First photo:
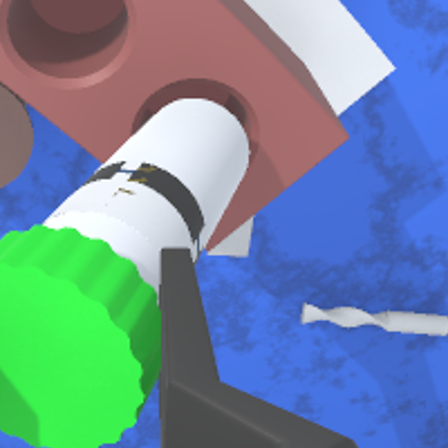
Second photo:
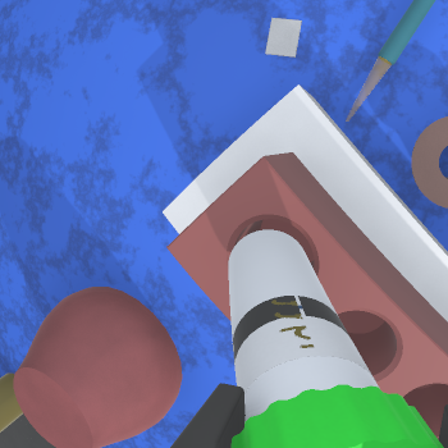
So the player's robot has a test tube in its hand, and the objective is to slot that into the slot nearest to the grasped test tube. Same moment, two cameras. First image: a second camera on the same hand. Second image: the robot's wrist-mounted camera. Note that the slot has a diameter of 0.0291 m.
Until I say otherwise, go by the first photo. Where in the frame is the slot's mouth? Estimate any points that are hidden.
x=195, y=138

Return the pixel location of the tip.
x=197, y=148

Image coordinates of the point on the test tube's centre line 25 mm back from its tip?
x=169, y=185

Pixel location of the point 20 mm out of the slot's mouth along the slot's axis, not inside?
x=202, y=175

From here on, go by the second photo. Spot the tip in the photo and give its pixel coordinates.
x=267, y=266

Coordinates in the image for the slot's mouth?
x=271, y=261

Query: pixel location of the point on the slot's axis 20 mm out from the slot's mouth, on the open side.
x=257, y=280

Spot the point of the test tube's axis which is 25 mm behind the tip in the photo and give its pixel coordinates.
x=277, y=302

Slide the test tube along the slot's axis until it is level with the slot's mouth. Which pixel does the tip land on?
x=271, y=261

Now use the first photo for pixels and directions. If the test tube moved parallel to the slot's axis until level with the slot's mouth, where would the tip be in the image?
x=195, y=138

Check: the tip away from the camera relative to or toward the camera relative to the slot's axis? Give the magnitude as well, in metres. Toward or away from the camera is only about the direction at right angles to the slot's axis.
0.0000 m

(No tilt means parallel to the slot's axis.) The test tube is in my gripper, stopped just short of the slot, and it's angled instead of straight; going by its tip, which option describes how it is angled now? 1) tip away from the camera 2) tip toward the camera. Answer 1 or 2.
1

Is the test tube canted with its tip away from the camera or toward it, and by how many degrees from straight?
Tip away from the camera, 10°

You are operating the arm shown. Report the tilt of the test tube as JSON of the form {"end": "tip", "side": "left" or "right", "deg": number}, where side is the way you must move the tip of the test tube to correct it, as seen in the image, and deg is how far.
{"end": "tip", "side": "left", "deg": 18}

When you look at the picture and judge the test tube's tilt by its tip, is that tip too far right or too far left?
The tip is too far right.

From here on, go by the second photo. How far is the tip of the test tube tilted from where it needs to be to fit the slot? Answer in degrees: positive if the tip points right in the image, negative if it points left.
-18°

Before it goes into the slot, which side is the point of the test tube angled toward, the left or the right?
It's angled toward the left.

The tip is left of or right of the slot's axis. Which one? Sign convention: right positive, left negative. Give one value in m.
0.0000
